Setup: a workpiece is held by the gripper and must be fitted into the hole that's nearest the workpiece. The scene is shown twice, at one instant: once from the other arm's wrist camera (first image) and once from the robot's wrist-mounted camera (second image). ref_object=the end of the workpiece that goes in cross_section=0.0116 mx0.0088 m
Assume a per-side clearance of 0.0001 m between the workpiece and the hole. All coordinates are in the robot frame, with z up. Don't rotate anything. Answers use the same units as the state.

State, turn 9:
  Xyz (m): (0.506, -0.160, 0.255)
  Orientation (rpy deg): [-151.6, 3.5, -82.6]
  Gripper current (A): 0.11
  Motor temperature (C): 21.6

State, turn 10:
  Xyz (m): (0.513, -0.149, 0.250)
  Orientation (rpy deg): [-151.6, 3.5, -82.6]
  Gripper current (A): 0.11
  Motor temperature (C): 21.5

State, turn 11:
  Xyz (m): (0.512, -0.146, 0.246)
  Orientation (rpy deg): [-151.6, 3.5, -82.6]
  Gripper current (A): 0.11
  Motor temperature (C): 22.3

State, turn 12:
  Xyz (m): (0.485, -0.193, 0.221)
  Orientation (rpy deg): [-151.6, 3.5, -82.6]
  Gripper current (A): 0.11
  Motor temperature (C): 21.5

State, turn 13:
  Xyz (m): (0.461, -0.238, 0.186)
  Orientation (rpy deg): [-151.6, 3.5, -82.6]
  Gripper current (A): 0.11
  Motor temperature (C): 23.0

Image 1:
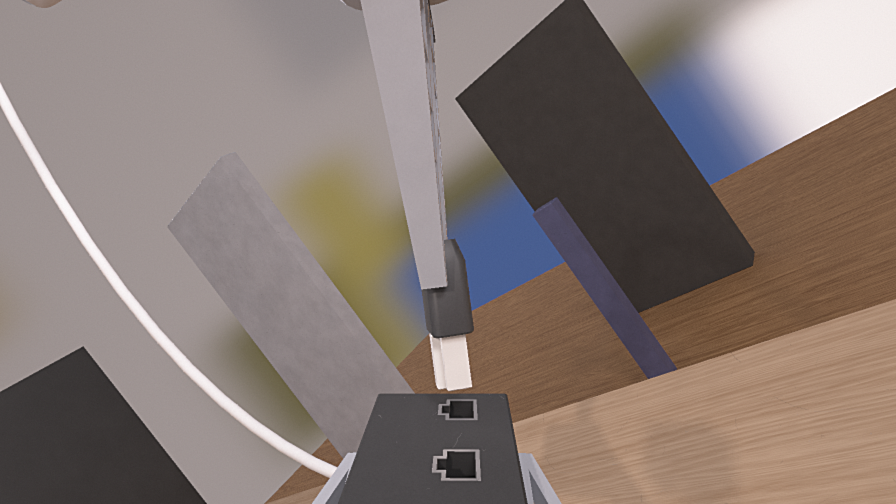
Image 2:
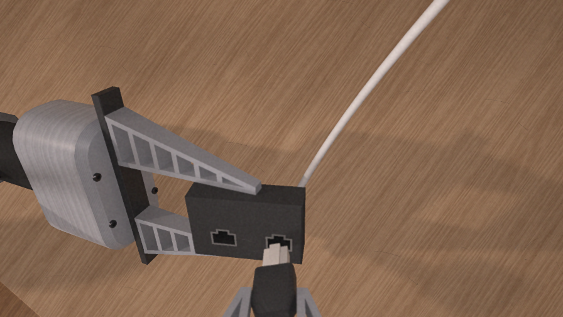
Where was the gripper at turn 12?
(0.485, -0.193, 0.221)
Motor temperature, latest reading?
23.0 C
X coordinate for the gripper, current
0.461
